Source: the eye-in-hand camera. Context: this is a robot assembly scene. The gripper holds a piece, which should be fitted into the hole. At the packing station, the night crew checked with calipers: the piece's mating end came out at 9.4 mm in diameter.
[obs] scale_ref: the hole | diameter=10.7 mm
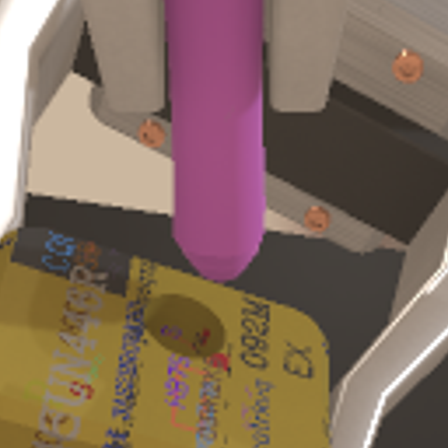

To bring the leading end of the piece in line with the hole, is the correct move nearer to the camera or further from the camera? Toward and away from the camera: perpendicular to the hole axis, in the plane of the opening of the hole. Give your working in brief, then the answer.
Tip at (220, 264), hole at (185, 325)
Gap along the axis ≈ 6.9 mm
Pushed straight in, it lands at (201, 304)
Its miss has a component of 26.3 px further from the camera
Scale that way ≈ 5.23 px/mm
Offset = 26.3 / 5.23 = 5.0 mm
=> nearer

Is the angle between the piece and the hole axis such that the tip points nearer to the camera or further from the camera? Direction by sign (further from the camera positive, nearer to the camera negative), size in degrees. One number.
9

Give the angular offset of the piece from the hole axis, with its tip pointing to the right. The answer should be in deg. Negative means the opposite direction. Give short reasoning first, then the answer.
Tip at (220, 264)
30 mm back along its center line: (216, 33)
If it were straight, that would be at (322, 44)
The difference has a component of 100.7 px to the left
At about 10.24 px/mm, that's 100.7 / 10.24 = 9.8 mm
Its back end leans asin(9.8 / 30) = 19° that way, so its tip points to the right
=> 19

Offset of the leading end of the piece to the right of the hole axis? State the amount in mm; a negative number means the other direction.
0.7
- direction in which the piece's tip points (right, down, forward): [-0.03, 0.58, 0.82]
